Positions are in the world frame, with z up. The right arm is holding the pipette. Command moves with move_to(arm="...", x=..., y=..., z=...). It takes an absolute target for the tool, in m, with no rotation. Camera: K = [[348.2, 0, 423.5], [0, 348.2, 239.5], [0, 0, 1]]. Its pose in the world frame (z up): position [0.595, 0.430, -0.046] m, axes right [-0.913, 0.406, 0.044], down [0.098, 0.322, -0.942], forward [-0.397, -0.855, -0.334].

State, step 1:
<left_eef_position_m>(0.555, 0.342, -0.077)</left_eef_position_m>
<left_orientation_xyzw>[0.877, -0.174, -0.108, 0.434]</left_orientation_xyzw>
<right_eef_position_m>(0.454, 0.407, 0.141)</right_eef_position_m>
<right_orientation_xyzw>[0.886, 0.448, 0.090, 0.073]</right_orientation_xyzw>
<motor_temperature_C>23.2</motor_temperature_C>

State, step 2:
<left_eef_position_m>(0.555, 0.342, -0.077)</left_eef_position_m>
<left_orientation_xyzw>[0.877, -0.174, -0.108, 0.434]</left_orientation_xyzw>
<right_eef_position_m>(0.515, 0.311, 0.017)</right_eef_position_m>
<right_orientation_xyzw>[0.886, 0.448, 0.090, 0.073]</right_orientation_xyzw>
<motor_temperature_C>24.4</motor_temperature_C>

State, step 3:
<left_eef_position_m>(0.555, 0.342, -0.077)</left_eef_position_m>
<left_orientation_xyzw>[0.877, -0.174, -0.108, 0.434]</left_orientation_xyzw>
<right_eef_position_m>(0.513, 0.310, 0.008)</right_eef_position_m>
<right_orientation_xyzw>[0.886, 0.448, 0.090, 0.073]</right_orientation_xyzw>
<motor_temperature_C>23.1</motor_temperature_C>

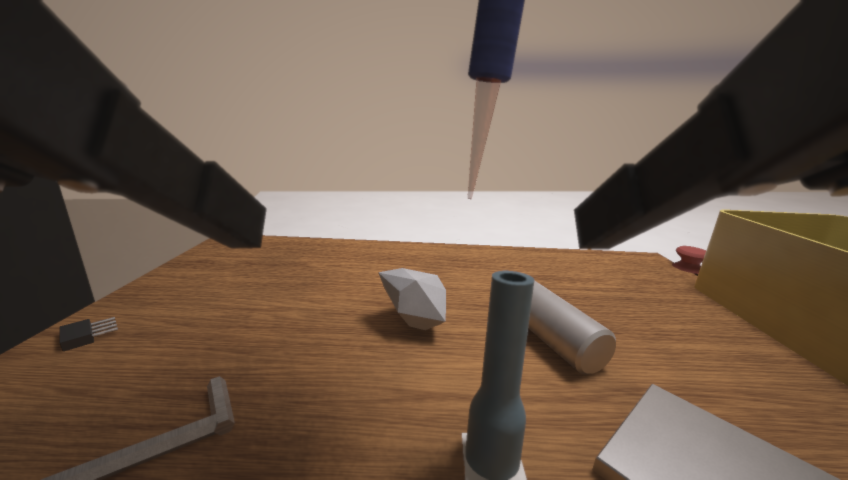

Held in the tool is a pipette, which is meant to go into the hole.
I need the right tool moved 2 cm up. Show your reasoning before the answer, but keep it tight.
Now at (0.513, 0.310, 0.008)
Move by (0.000, 0.000, 0.020)
x: 0.513 + 0.000 = 0.513
y: 0.310 + 0.000 = 0.310
z: 0.008 + 0.020 = 0.028
Answer: move_to(arm="right", x=0.513, y=0.310, z=0.028)
